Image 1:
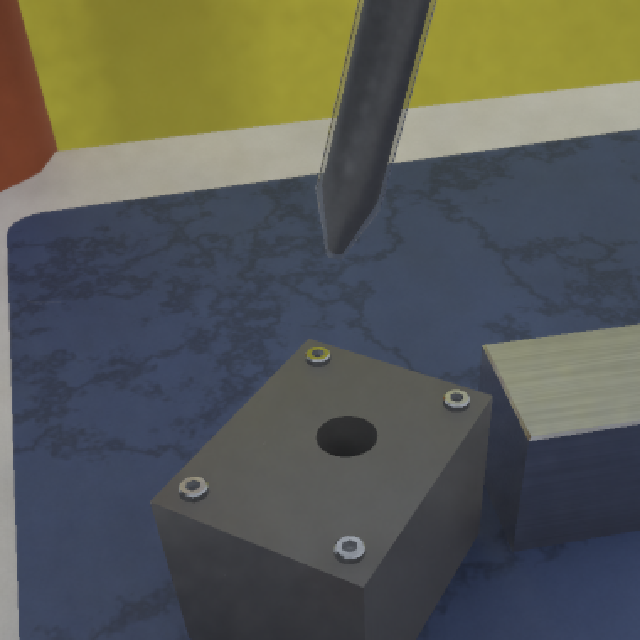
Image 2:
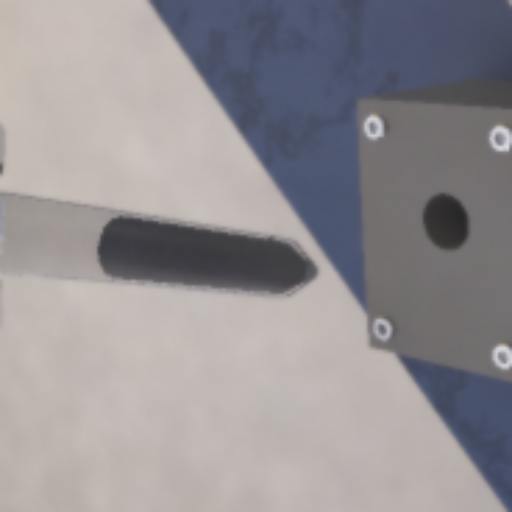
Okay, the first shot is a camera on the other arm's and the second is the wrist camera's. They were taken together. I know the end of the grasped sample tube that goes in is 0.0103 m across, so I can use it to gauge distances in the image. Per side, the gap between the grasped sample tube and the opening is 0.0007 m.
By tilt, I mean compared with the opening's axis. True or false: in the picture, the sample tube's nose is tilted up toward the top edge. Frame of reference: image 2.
False
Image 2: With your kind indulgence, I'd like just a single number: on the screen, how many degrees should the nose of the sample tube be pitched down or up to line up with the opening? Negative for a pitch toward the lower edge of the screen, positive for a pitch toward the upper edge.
+15°
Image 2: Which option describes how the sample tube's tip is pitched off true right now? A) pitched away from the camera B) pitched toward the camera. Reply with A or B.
A
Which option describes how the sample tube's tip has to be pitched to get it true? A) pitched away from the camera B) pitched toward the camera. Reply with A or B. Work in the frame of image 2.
B
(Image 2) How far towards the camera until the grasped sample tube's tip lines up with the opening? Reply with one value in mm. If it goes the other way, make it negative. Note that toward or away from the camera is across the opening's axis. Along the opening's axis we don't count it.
0.4
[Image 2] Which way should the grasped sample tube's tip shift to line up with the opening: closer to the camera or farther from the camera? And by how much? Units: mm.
0.4 mm closer
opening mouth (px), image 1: (346, 436)
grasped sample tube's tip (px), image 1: (334, 256)
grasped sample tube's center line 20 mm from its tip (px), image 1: (366, 124)
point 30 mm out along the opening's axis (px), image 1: (339, 298)
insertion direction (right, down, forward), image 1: [-0.01, 0.69, 0.72]
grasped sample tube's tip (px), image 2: (313, 272)
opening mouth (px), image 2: (445, 222)
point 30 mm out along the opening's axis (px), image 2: (344, 256)
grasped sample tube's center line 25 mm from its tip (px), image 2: (222, 260)
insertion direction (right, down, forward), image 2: [0.56, -0.32, 0.76]
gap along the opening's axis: 38.2 mm
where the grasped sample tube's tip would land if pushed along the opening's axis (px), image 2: (445, 226)
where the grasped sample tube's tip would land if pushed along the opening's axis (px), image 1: (344, 438)
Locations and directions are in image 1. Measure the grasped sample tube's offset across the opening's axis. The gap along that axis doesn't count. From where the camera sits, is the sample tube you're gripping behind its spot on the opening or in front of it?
In front
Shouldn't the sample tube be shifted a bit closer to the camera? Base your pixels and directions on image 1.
No
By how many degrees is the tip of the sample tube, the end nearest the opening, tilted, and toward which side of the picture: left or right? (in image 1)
17° to the left
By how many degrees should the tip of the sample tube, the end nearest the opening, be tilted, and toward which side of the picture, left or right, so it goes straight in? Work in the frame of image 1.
17° to the right
